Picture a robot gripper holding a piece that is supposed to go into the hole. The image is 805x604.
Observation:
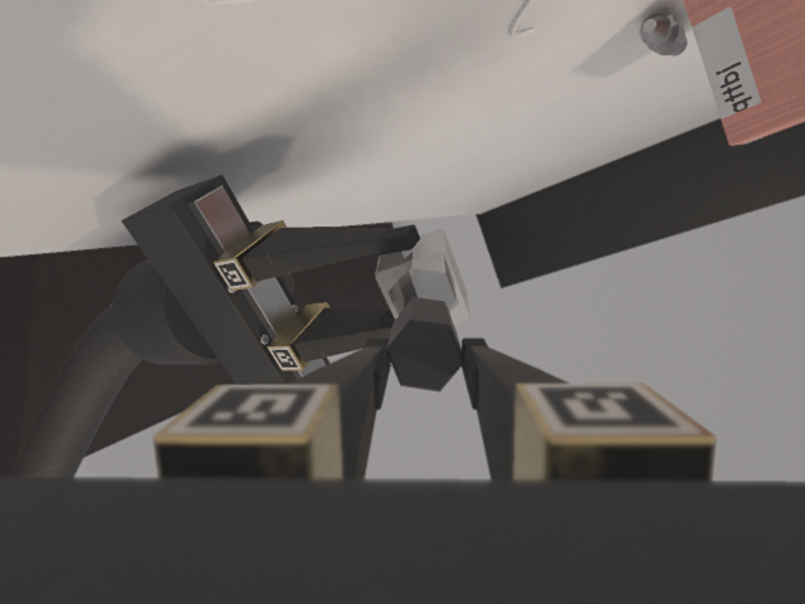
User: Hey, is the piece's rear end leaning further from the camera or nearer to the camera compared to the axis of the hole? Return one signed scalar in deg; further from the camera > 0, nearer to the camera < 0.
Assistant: -20

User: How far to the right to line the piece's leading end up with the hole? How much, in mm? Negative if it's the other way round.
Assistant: -1

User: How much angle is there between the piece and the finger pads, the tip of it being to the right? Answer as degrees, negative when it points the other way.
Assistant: 0

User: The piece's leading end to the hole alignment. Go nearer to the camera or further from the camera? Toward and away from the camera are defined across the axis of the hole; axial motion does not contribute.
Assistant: Nearer

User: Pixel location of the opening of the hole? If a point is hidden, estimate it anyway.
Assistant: (423, 297)

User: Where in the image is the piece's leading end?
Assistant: (425, 324)

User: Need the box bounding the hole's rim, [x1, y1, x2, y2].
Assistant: [392, 269, 455, 323]

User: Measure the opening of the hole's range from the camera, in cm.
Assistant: 19.3 cm

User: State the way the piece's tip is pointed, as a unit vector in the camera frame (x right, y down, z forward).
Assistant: [0.05, -0.17, 0.98]

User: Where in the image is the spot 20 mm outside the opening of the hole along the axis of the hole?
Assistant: (423, 323)

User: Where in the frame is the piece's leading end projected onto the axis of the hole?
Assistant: (423, 319)

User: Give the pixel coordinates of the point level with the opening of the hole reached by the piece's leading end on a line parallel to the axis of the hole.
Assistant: (425, 303)
